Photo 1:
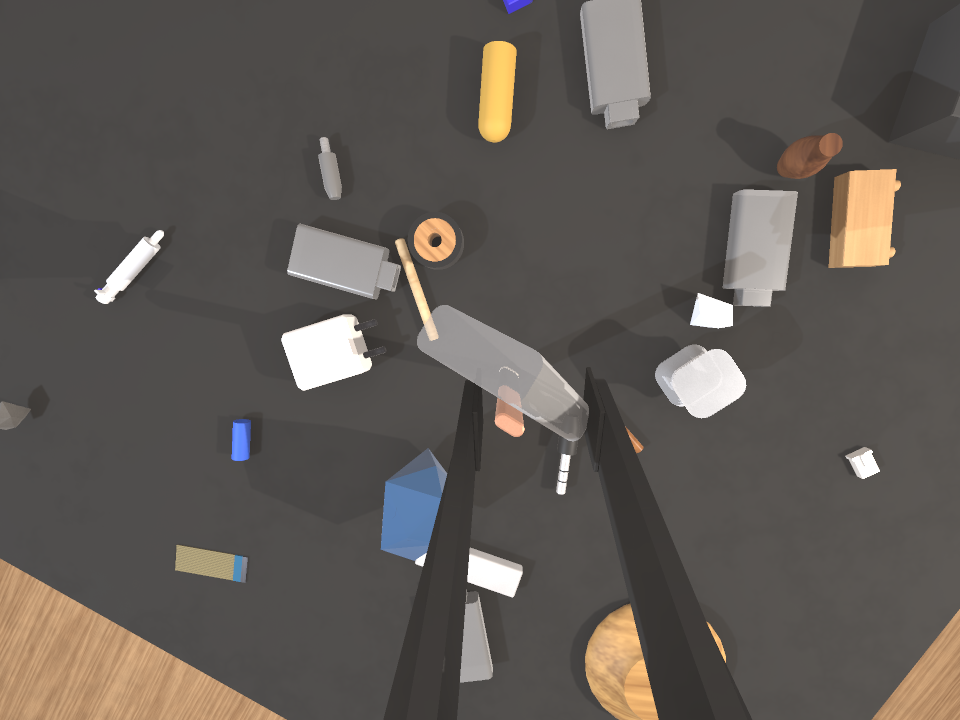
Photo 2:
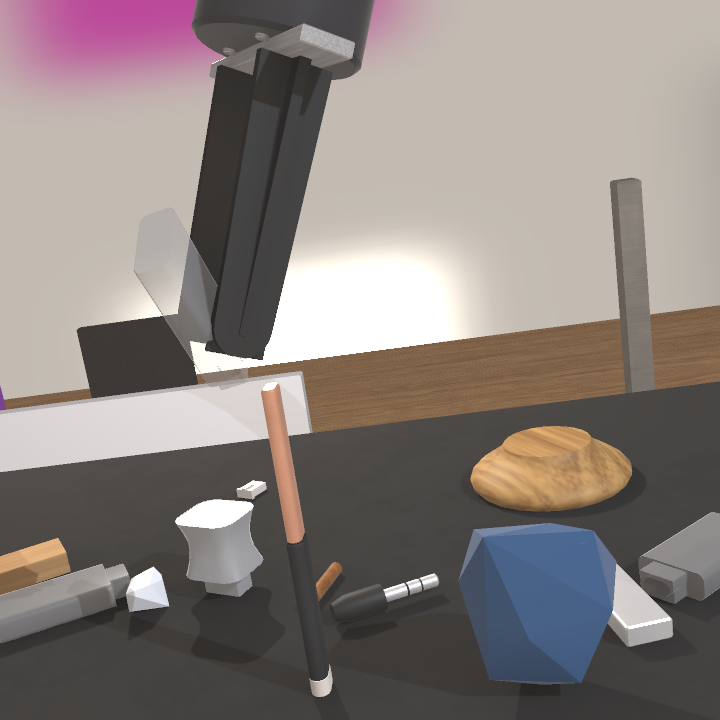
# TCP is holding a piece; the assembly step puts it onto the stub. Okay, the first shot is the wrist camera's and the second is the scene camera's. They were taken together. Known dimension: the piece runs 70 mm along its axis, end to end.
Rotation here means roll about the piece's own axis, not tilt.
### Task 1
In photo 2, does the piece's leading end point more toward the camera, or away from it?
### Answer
away
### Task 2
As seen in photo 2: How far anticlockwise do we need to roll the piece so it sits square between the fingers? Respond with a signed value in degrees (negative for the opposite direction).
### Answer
34
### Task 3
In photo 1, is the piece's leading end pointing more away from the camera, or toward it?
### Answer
away
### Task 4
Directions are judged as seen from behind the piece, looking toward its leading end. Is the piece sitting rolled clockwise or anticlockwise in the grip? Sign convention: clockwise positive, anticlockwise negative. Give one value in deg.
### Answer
34
